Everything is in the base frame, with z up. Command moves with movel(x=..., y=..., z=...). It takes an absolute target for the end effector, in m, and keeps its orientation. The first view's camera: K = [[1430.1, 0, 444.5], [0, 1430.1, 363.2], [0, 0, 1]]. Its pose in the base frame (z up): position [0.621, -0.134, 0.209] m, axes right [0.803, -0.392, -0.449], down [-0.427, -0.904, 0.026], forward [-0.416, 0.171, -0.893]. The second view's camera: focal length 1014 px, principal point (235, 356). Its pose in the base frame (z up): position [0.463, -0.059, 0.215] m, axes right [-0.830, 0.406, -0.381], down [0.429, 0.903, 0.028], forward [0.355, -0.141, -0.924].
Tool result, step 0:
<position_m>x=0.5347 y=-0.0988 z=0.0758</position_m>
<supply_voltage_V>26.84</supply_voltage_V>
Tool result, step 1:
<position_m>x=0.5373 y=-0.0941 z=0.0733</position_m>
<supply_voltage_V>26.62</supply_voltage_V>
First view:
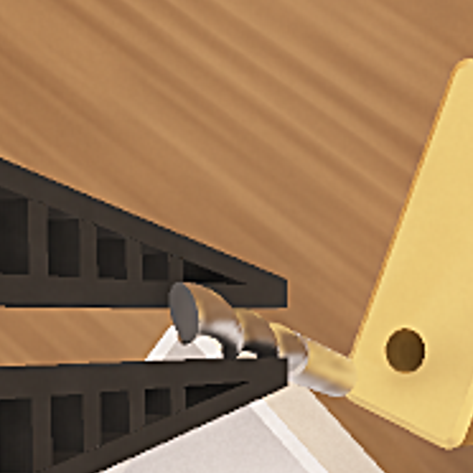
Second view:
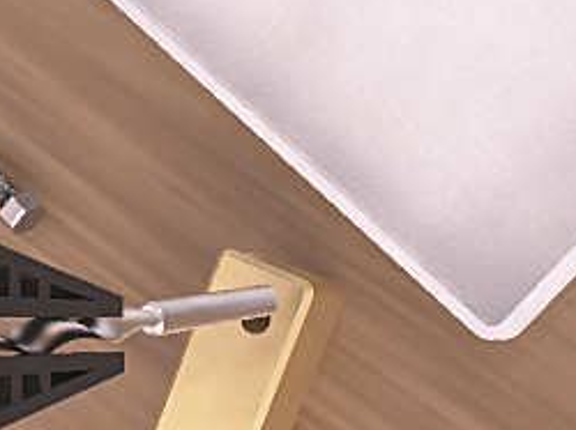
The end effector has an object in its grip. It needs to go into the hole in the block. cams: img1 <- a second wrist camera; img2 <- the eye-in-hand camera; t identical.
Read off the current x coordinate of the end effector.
0.5373
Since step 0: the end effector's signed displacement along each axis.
x=0.0026 y=0.0047 z=-0.0025
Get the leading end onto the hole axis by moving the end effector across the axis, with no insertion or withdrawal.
movel(x=0.5443, y=-0.0936, z=0.0733)
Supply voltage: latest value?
26.62 V
